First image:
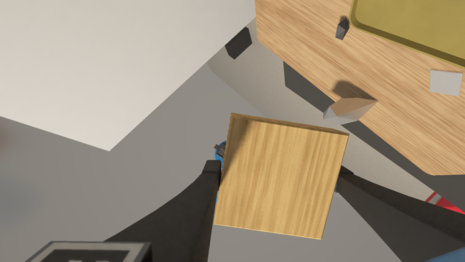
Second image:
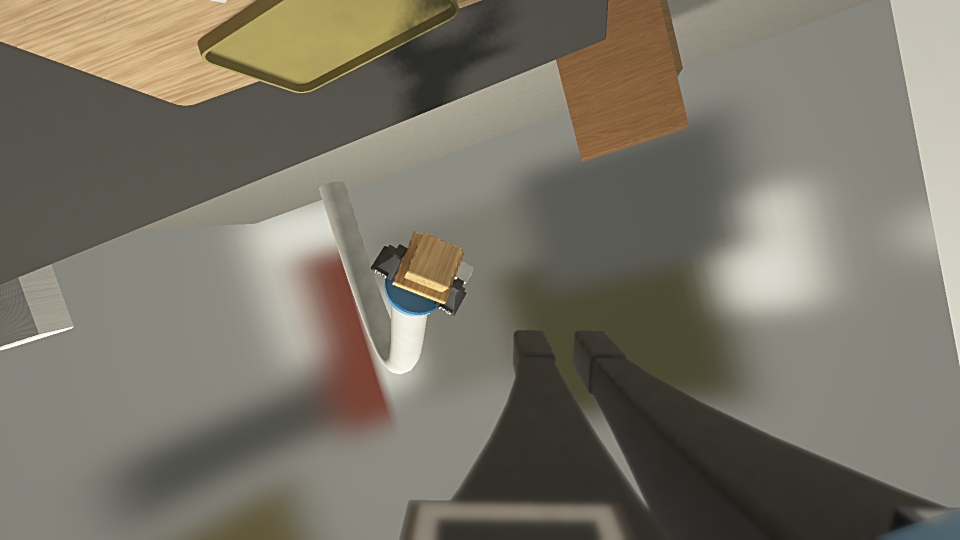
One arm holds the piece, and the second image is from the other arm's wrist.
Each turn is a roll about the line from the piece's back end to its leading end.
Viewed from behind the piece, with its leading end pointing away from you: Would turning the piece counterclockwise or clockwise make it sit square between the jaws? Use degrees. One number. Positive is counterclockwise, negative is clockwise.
+9
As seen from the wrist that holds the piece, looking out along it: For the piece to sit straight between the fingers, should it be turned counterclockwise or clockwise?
counterclockwise
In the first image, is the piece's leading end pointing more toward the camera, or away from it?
away
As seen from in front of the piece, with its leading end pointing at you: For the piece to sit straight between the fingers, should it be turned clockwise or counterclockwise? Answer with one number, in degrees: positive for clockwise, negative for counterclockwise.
+9
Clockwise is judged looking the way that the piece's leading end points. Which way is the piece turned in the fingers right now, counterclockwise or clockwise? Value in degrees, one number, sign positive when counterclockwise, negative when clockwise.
-9
